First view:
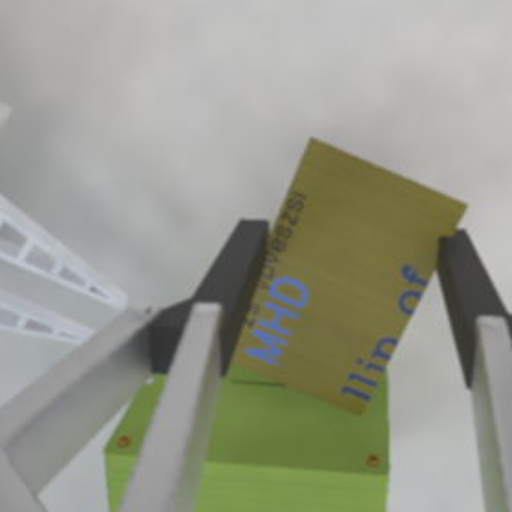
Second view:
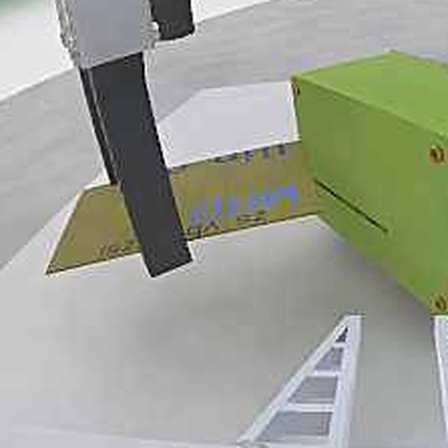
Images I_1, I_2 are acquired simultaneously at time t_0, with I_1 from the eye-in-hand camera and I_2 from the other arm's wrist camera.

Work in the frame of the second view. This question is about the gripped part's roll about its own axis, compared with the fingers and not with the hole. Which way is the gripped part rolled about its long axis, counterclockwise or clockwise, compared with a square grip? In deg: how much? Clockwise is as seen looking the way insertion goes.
Clockwise, 3°

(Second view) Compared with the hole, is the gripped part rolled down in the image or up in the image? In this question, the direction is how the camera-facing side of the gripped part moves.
Down

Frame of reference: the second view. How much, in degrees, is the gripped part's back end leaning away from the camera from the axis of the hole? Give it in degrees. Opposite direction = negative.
18

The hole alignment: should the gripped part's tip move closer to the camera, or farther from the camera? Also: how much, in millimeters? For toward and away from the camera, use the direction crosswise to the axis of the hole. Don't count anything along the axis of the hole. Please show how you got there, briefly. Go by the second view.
The second view: tip at (311, 171), hole at (344, 201)
The first view: tip at (290, 386), hole at (301, 386)
Let g be the gap along the axis, d the offset away from the second view's camera, and s the offset downward in the second view
s ≈ -13.5 mm
In the second view it looks 6.9 mm out along the axis: 0.92 g + 0.4 d + 0.01 s = 6.9
In the first view it looks -4.1 mm across the axis (right is positive): 0.93 d - 0.37 s = -4.1
Solving: g = 11.9 mm, d = -9.8 mm
Answer: Farther, 9.8 mm

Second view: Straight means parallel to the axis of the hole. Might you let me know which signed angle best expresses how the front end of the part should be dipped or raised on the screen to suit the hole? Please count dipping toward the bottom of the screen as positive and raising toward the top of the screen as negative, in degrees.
-8°

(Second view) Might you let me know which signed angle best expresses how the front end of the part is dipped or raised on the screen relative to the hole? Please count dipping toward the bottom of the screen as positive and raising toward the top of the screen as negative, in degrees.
+8°
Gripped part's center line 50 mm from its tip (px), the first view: (345, 267)
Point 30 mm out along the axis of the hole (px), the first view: (303, 316)
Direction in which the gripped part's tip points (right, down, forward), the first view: [-0.39, 0.88, 0.26]
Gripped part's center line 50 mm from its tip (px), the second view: (162, 203)
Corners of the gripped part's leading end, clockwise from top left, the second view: (303, 140), (321, 207), (322, 210), (303, 143)
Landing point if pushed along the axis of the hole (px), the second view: (343, 160)
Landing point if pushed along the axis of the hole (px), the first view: (289, 415)
